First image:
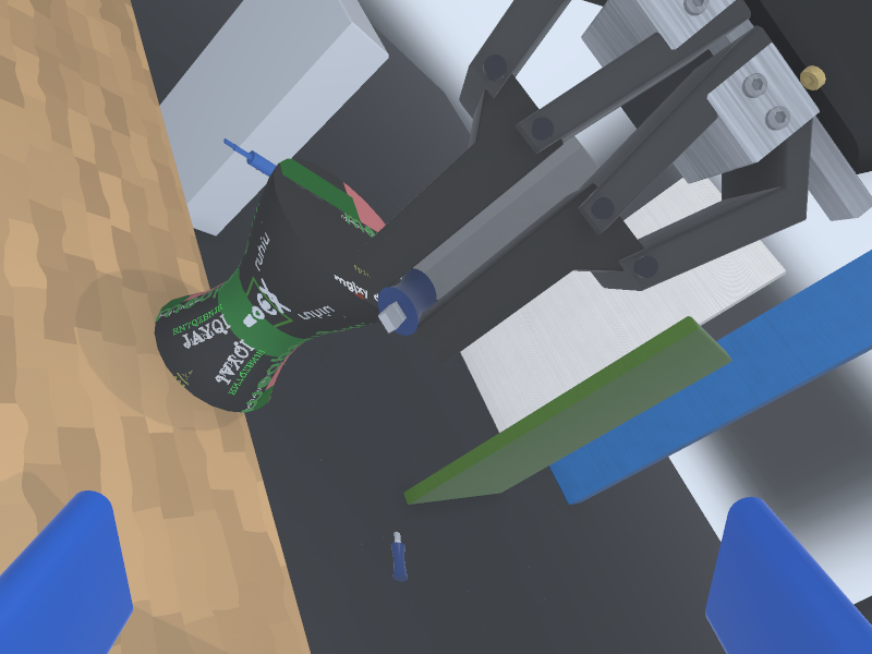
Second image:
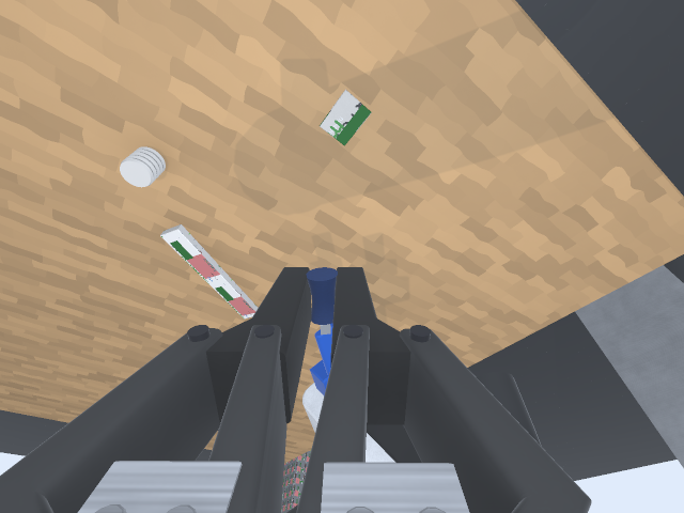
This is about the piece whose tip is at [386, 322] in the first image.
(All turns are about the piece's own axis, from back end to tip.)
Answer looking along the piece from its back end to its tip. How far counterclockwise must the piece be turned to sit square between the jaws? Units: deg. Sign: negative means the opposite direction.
-8
